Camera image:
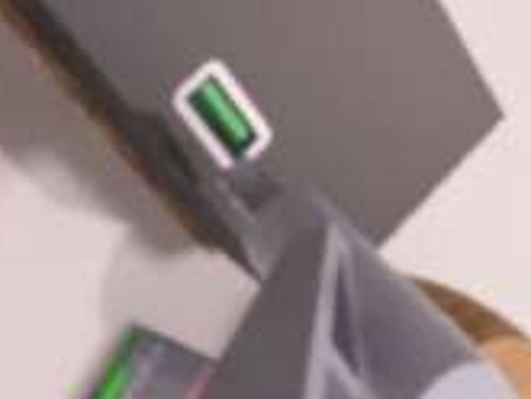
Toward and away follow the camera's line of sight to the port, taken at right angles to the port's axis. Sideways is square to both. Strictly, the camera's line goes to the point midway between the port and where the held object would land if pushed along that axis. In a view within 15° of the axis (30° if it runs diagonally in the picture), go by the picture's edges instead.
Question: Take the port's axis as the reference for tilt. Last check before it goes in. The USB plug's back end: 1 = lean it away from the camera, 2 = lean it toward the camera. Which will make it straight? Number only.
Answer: 1
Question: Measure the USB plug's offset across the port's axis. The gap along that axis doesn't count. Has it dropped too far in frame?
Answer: Yes
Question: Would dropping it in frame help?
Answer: No
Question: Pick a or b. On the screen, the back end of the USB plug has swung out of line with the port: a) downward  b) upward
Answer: a
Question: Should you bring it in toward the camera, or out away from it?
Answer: In toward the camera
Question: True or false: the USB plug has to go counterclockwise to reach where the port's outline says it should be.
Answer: True.
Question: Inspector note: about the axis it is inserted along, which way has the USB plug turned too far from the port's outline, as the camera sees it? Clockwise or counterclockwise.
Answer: clockwise
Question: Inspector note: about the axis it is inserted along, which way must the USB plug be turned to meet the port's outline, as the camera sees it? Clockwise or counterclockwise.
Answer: counterclockwise
